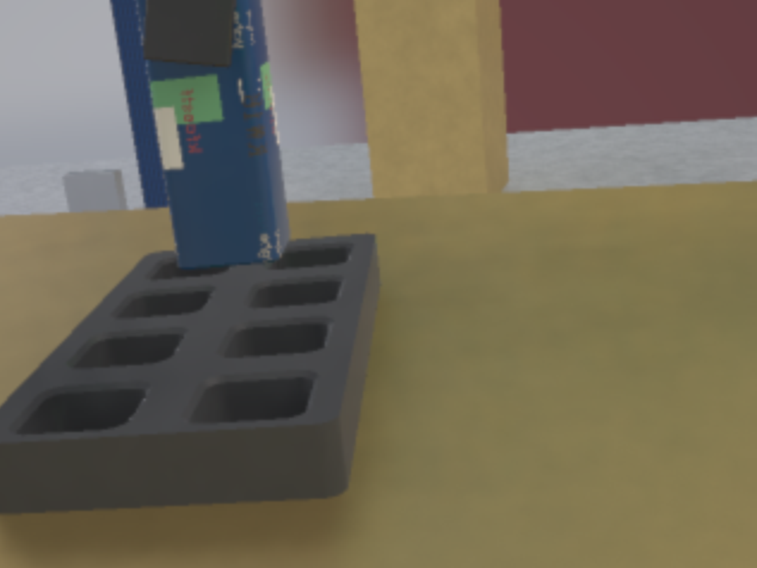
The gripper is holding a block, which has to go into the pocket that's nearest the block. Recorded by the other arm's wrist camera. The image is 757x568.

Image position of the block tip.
[236, 253]
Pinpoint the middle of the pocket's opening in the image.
[252, 395]
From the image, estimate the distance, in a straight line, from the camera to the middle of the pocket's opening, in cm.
32.8 cm
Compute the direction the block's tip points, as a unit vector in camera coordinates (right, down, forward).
[0.12, 0.94, 0.32]
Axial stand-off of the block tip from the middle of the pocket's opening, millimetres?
44.7 mm
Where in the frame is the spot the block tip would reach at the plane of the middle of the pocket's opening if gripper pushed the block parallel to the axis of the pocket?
[256, 392]
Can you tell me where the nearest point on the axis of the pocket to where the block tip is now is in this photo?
[232, 255]
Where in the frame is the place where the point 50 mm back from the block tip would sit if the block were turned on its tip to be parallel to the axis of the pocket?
[212, 82]
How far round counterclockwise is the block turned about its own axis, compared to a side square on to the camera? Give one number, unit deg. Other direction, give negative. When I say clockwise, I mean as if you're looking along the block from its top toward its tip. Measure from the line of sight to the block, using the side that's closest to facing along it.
-12
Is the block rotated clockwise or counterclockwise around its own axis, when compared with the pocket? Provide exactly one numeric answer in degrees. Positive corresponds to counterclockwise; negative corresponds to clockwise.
0
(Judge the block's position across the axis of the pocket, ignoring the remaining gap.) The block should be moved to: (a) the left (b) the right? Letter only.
a
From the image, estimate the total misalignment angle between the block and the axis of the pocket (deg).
0°
